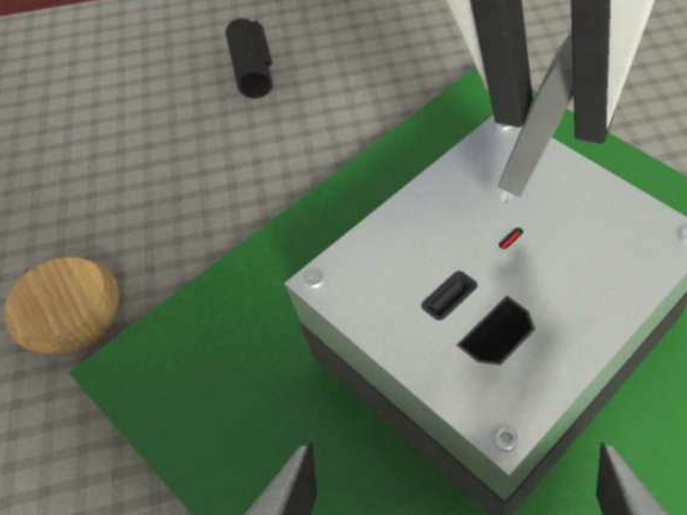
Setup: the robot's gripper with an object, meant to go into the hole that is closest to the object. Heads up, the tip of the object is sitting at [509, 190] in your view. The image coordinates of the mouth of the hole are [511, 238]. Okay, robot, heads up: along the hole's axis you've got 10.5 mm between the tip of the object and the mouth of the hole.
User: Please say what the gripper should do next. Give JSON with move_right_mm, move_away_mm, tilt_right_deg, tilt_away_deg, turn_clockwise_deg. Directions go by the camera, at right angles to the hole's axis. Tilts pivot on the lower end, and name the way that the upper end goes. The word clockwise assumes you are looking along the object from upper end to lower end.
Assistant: {"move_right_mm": 1.4, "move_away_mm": -7.1, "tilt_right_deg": -12, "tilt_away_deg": 9, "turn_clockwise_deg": 21}
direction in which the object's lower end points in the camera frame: [-0.18, 0.37, 0.91]
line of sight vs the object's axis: 35 deg
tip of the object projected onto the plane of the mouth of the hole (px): [507, 216]
